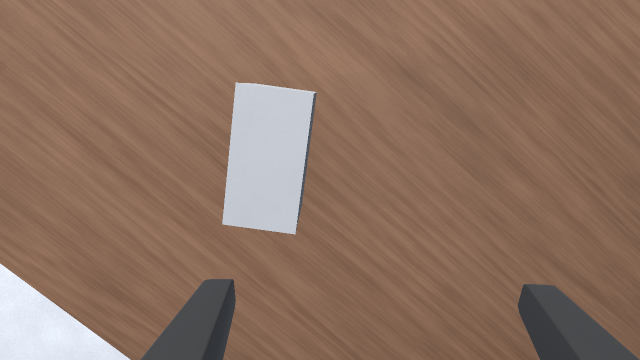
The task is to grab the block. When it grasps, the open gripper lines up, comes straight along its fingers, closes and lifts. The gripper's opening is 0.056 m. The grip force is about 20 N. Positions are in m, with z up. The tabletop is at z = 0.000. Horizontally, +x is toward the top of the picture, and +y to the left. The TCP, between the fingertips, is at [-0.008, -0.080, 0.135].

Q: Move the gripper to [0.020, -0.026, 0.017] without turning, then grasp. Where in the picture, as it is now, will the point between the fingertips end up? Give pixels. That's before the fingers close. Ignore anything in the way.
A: [227, 113]

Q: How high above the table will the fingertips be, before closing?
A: 0.017 m

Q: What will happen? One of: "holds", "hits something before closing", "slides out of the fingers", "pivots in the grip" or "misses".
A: hits something before closing

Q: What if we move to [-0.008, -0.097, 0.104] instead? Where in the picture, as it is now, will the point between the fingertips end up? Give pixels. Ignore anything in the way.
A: [428, 239]

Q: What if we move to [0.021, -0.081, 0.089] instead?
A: [365, 126]

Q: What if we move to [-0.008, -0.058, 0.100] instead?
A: [281, 234]
